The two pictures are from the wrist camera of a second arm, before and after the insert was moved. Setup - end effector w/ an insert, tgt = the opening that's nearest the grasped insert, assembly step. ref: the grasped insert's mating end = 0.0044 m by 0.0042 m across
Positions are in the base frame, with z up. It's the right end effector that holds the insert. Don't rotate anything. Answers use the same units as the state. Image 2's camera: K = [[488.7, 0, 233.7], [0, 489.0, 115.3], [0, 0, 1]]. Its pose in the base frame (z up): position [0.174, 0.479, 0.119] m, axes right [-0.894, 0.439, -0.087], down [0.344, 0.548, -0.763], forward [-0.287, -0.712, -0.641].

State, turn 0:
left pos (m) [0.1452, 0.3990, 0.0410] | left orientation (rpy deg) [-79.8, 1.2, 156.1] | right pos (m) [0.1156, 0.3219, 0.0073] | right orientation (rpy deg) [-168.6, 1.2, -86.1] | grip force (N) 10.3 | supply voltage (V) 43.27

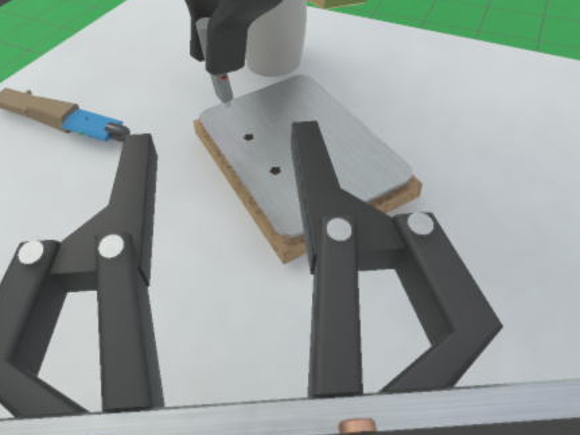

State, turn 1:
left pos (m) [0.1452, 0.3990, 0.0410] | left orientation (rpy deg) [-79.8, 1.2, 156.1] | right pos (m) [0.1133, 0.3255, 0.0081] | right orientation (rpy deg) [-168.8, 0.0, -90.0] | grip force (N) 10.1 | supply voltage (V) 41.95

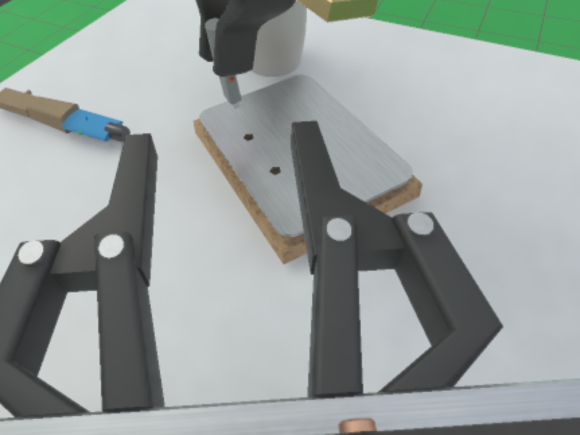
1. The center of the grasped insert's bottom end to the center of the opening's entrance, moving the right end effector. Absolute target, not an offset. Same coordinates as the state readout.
[0.1083, 0.3260, -0.0125]
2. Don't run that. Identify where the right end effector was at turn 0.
[0.1156, 0.3219, 0.0073]
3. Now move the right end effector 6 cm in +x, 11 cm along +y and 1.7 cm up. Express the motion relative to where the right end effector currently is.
[0.0600, 0.1100, 0.0170]
